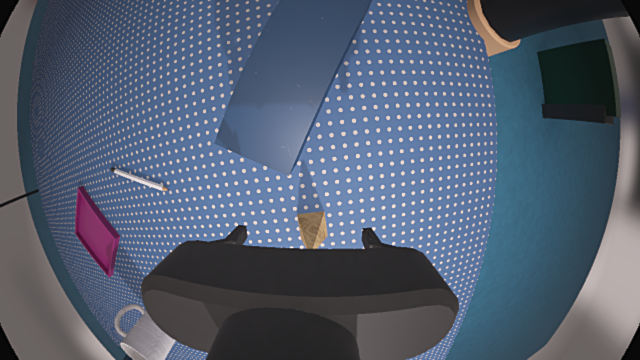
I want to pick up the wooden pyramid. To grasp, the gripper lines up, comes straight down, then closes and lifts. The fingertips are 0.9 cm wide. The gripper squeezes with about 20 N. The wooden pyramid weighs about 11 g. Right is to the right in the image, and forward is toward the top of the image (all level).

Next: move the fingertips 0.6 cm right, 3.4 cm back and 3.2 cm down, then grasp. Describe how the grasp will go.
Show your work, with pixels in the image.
Open fingertips: (269, 249) and (359, 250)
Their height above the table: 5.2 cm
Way in: clear.
The fingers overlap it by 0.5 cm from their tips.
Width at the pads: 0.5 cm
Once gripped, the pads press on it about 15° from head-on.
Weight: about 11 g
Center of mass: (311, 231), 0.0 cm horizontally from the middle of where it's gripped
The pads can hold that.
Answer: It's held firmly, and lifts cleanly.

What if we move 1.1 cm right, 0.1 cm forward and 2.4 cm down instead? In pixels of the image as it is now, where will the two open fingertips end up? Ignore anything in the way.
(269, 217) and (369, 218)

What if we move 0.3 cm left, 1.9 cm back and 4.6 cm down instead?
(261, 227) and (348, 229)

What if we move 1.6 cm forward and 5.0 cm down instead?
(262, 190) and (352, 191)

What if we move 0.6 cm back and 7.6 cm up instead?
(202, 315) and (390, 325)
